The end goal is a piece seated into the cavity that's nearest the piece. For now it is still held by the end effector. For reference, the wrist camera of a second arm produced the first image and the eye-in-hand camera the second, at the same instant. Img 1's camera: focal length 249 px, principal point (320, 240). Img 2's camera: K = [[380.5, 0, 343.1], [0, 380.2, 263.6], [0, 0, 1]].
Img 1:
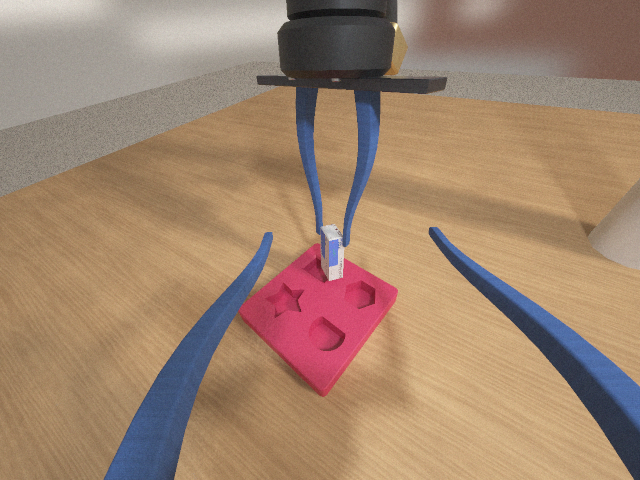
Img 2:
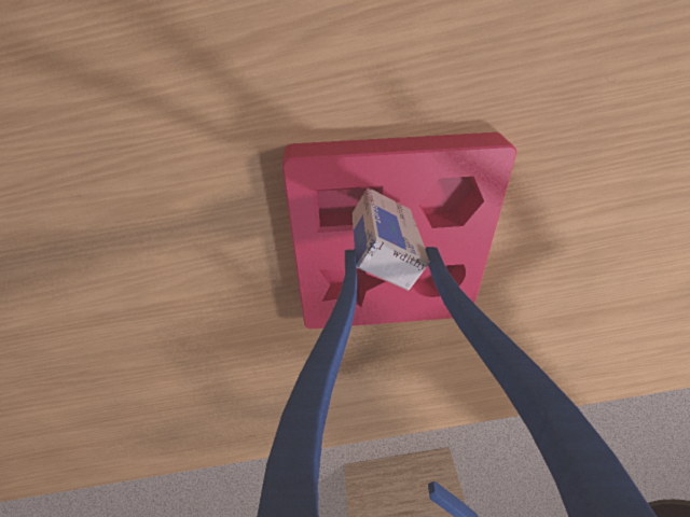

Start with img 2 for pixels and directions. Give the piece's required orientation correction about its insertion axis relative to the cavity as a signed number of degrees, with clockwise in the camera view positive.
-29.9°
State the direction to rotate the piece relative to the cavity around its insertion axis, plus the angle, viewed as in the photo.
counterclockwise, 29.9°
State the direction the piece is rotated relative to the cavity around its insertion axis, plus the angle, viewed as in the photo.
clockwise, 29.9°
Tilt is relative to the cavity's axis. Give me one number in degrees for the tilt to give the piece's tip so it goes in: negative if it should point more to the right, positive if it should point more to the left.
+2.3°
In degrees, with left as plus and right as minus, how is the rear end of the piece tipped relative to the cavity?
+2.3°
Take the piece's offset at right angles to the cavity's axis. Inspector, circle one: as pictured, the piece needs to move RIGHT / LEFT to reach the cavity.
Left
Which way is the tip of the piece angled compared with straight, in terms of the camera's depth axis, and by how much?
Away from the camera, 8.6°
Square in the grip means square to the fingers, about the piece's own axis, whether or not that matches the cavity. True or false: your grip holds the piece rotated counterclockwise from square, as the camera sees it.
False
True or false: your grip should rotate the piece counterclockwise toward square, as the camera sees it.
True
